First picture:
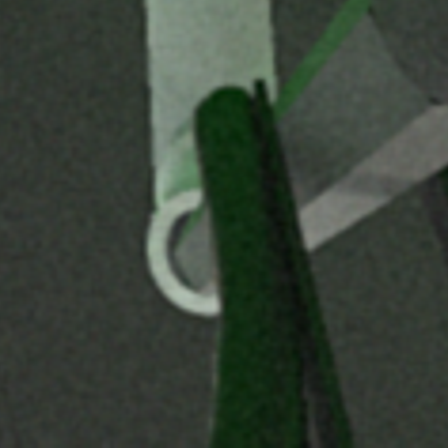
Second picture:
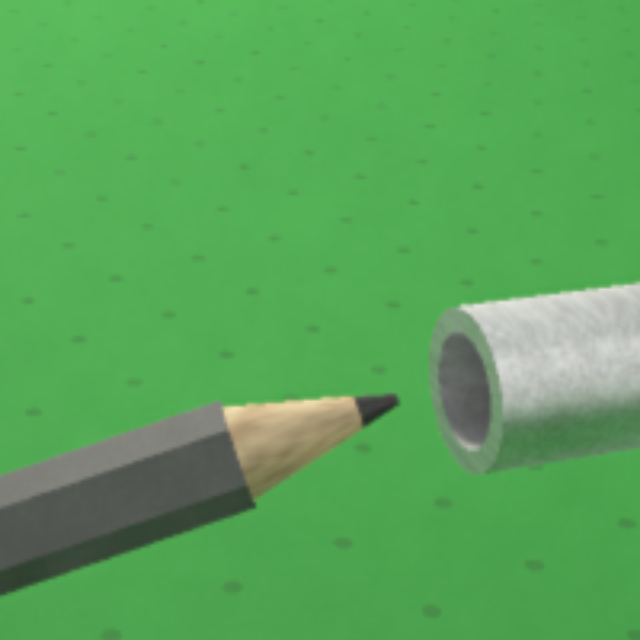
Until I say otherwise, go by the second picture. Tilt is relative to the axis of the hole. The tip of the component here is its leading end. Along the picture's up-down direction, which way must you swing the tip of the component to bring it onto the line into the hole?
Downward

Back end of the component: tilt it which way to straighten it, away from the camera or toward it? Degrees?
Toward the camera, 18°

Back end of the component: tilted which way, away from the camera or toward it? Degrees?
Away from the camera, 18°
